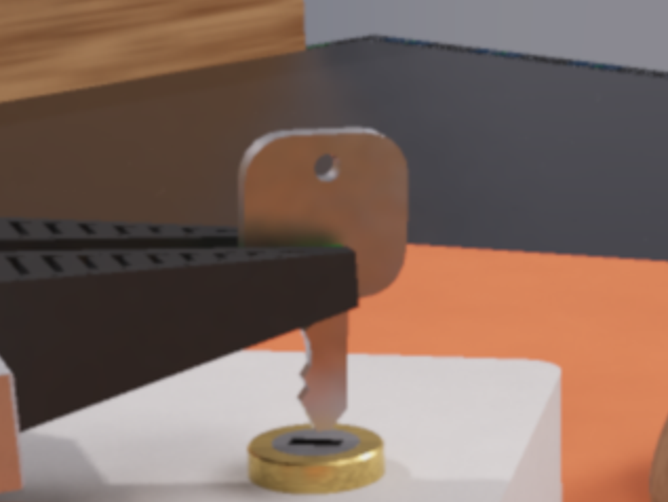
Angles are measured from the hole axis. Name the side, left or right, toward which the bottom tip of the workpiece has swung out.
left
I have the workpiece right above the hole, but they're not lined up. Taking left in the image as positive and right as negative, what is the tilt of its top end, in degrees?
-2°
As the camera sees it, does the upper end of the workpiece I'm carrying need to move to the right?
No
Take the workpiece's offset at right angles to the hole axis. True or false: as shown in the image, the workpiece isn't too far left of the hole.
True
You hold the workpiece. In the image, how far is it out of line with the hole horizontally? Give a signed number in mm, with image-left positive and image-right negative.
-0.9 mm
